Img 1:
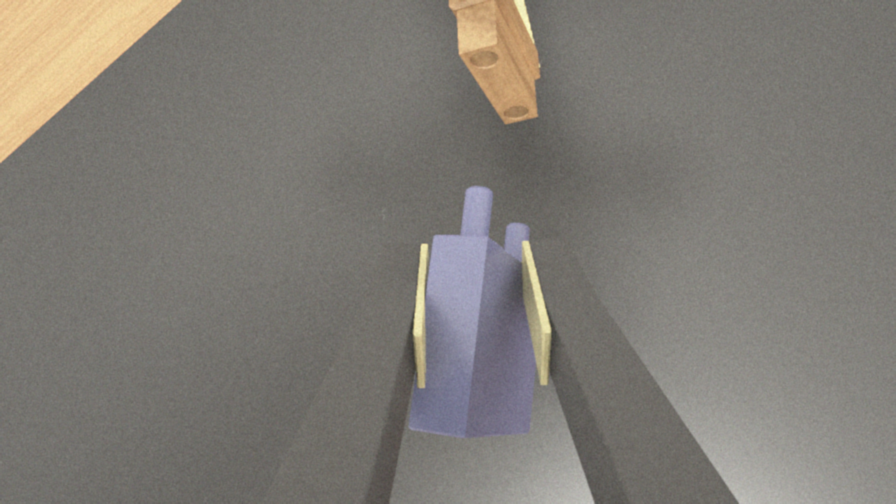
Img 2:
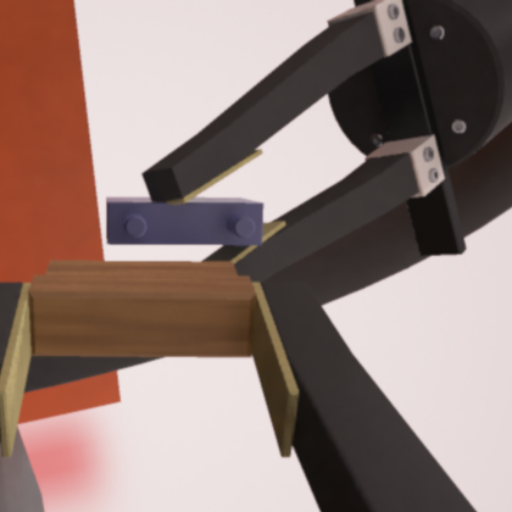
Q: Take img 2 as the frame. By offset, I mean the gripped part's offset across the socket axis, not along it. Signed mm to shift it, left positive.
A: 13 mm

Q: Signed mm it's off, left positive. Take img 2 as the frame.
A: -13 mm

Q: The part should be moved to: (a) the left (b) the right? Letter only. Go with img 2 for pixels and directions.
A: a

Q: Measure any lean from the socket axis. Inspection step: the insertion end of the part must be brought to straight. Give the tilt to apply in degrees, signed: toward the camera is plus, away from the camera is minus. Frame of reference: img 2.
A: -10°

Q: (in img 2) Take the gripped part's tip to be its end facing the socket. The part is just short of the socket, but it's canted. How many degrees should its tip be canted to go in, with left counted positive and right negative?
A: +4°

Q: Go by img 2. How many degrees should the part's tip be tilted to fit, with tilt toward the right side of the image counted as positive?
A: -4°
